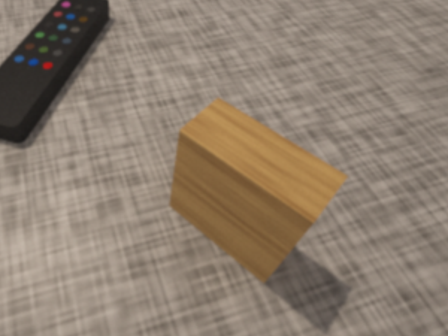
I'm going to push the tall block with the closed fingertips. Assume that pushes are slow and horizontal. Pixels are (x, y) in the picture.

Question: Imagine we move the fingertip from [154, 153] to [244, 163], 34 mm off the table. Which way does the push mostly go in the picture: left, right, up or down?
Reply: right

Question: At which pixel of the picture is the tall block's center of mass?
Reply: [241, 193]

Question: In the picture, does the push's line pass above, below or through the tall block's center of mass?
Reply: Above it

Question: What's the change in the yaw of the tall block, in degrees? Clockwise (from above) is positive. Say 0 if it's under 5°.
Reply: 30
